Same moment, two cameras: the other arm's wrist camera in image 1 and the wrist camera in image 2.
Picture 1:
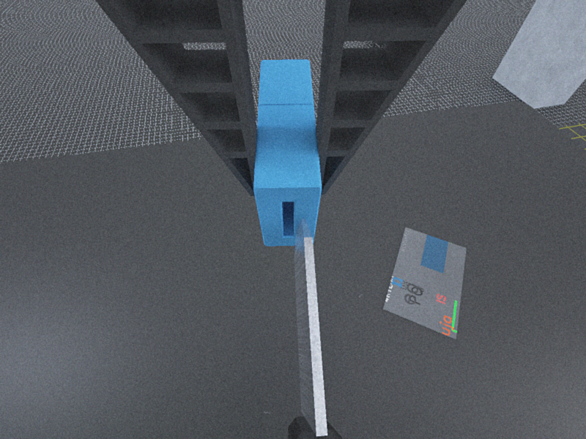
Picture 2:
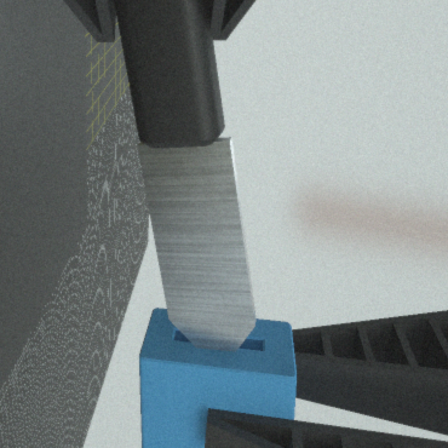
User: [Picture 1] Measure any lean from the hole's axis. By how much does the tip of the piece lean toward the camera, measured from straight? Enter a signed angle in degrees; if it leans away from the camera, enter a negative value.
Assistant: 8.2°
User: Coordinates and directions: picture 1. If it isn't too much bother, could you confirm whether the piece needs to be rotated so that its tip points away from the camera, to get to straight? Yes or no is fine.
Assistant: Yes
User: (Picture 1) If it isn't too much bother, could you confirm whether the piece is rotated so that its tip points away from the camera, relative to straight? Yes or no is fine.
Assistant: No
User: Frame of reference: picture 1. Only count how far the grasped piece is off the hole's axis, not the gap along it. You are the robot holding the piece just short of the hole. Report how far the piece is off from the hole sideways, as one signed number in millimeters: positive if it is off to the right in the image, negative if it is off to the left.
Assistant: +3.9 mm
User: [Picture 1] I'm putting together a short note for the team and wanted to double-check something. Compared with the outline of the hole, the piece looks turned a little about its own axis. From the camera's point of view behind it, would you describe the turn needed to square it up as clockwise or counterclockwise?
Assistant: Counterclockwise
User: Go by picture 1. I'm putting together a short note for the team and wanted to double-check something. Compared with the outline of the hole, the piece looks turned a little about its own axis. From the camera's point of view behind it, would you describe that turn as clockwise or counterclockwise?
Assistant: Clockwise
